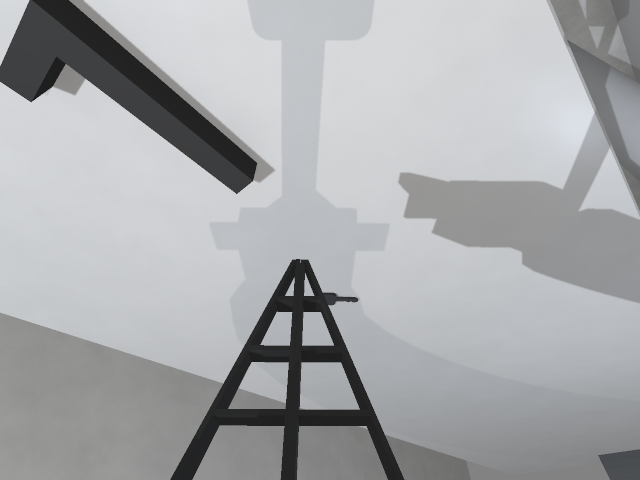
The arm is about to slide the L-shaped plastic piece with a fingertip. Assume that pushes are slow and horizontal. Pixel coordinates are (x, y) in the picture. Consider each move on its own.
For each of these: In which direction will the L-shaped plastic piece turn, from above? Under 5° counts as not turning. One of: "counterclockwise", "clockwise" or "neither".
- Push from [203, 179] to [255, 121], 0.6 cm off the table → counterclockwise
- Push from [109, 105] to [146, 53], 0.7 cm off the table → clockwise
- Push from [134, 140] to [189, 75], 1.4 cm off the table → counterclockwise
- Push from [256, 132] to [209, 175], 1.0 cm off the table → clockwise
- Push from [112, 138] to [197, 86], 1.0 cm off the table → counterclockwise
